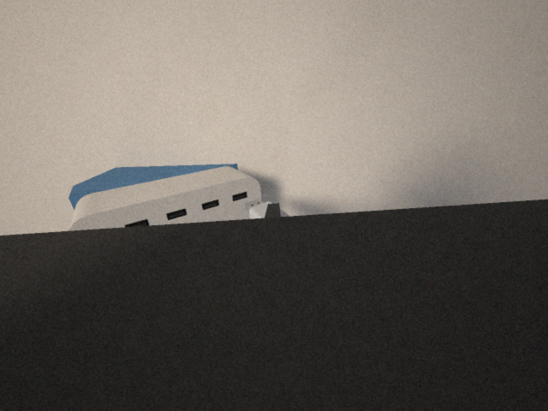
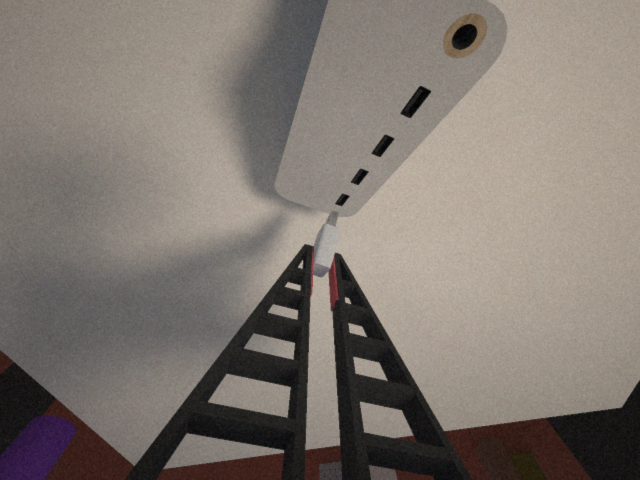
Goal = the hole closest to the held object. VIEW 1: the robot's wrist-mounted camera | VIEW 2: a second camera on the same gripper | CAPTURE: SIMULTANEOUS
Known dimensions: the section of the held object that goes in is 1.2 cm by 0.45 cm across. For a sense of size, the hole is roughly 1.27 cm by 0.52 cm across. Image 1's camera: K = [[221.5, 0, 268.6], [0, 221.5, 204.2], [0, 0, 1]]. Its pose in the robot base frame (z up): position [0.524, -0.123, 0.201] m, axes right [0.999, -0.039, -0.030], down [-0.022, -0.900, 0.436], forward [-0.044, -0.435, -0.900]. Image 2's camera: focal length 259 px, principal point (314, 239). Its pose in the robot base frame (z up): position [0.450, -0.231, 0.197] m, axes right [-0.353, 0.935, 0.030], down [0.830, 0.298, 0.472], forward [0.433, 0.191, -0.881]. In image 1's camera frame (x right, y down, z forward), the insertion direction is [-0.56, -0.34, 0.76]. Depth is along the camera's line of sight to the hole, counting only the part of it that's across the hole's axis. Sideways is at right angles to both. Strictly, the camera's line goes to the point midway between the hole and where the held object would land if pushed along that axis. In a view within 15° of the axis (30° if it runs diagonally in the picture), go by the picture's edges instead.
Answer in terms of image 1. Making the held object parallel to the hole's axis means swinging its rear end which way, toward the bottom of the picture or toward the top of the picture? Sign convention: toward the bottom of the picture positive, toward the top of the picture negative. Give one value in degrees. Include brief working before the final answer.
Tip at (251, 203)
10 mm back along its center line: (258, 209)
If it were straight, that would be at (258, 208)
The difference has a component of 0.8 px toward the bottom of the picture
At about 1.39 px/mm, that's 0.8 / 1.39 = 0.6 mm
Its rear end leans asin(0.6 / 10) = 3° that way, so its tip points toward the top of the picture
Final answer: -3
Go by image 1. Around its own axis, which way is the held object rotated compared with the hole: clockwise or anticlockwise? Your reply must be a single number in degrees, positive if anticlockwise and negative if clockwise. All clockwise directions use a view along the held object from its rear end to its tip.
4
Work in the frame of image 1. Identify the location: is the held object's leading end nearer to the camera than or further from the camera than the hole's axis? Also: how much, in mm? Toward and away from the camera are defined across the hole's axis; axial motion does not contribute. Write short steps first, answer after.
Image 1: tip at (251, 203), hole at (239, 196)
Image 2: tip at (332, 216), hole at (342, 200)
Let g be the gap along the axis, d the offset away from image 1's camera, and s the offset downward in image 1
s ≈ -0.6 mm
In image 1 it looks 10.3 mm out along the axis: 0.55 g + 0.83 d = 10.3
In image 2 it looks 10.5 mm out along the axis: 0.8 g + 0.27 d - 0.54 s = 10.5
Solving: g = 11.0 mm, d = 5.1 mm
Final answer: further, 5.1 mm
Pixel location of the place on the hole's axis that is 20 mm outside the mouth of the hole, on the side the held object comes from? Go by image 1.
(252, 205)
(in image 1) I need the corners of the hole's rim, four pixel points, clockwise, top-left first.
(232, 195), (246, 191), (247, 197), (232, 201)
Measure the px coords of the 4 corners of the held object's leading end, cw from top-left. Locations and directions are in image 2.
(332, 209), (339, 212), (332, 222), (326, 219)
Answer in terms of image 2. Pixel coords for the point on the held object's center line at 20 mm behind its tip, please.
(325, 243)
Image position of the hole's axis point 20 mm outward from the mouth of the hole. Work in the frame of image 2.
(337, 227)
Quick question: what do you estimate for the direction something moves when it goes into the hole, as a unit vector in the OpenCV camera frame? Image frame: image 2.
[0.18, -0.87, 0.46]
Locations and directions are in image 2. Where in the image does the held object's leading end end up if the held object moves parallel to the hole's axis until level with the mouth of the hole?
(335, 201)
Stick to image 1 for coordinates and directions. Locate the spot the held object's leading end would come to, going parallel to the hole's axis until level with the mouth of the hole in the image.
(244, 198)
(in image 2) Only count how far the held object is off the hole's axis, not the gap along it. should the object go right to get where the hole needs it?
yes
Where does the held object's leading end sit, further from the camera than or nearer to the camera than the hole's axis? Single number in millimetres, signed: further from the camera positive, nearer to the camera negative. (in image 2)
2.9
